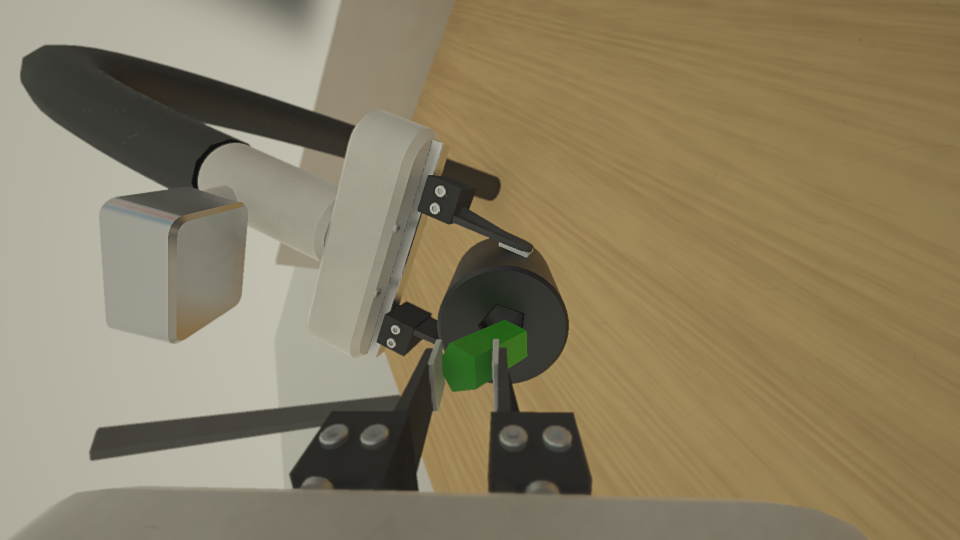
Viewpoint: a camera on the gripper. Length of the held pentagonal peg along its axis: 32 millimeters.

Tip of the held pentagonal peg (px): (511, 340)
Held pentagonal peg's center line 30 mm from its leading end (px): (462, 366)
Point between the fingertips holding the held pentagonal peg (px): (468, 361)
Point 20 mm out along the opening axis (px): (504, 353)
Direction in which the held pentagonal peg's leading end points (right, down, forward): [0.58, -0.10, 0.81]
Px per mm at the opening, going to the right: 2.5
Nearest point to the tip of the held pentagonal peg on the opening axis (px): (503, 337)
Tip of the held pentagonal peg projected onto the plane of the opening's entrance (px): (510, 330)
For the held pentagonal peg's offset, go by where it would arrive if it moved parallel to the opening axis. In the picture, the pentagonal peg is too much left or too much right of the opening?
Too much right
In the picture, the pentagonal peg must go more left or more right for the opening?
More left
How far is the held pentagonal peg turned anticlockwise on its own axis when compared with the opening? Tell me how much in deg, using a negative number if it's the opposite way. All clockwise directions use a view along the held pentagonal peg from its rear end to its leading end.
8
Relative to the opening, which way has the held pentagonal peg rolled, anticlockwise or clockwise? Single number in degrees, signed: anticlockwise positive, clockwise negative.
8
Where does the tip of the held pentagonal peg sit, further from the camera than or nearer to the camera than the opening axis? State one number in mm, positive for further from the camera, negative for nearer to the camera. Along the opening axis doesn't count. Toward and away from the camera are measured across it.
1.5
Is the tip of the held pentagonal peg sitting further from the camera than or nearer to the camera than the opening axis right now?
Further
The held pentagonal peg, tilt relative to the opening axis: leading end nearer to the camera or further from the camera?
Further
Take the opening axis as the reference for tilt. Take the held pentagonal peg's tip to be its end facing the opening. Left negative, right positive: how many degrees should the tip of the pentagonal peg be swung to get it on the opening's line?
-31°
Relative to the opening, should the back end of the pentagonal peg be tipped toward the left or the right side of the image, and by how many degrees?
Toward the right side, 31 degrees
